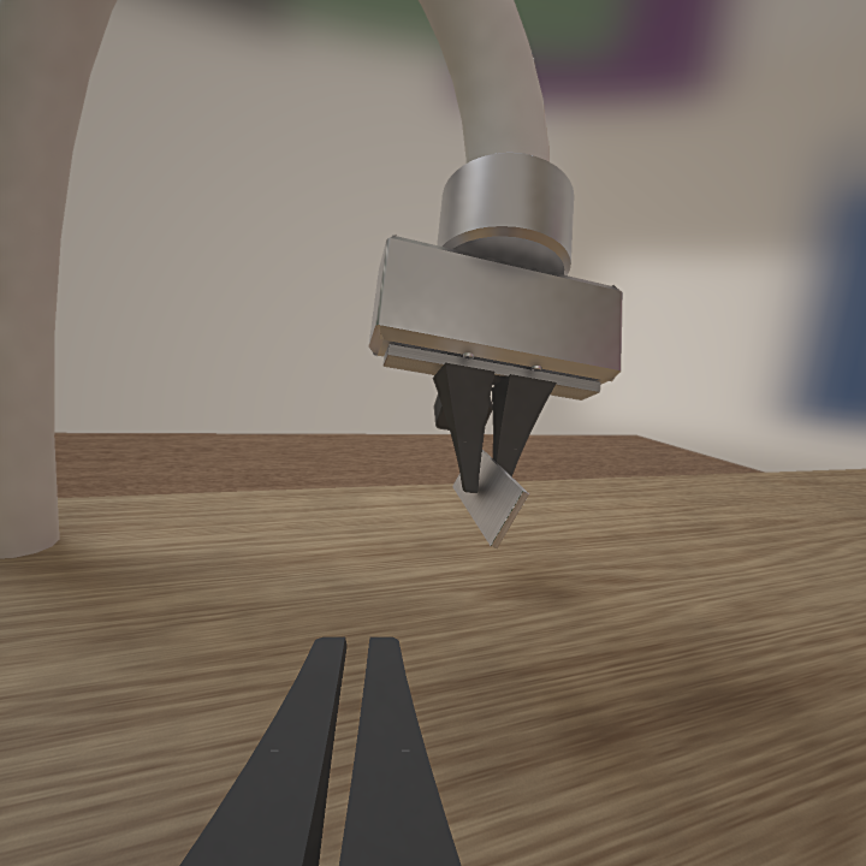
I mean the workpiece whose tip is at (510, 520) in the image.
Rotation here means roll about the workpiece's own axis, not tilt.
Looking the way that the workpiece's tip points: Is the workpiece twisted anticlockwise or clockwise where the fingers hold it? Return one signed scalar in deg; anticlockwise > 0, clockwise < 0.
18

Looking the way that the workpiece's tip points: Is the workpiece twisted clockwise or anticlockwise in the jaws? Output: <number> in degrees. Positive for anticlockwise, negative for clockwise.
18

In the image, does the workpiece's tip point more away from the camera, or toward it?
toward

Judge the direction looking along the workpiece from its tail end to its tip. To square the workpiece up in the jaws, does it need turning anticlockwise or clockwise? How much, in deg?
18° clockwise
